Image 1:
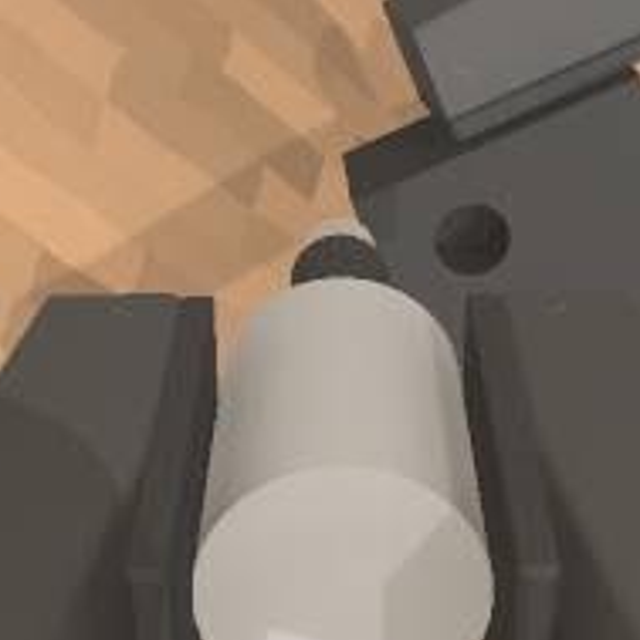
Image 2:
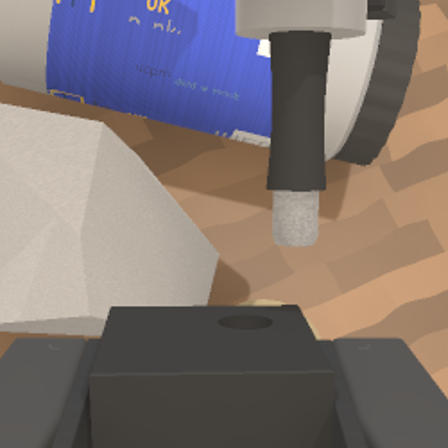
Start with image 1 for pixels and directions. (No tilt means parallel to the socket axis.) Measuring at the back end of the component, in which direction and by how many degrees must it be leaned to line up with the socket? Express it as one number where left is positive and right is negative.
-3°
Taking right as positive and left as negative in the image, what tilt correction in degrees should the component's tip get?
-3°
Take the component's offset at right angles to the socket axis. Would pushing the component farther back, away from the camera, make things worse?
No
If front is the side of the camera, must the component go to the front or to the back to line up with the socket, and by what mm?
To the back, 6 mm.
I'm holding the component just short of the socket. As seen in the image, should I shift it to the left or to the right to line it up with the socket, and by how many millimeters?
To the right, 12 mm
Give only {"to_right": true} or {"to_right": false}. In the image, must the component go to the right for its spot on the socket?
{"to_right": true}
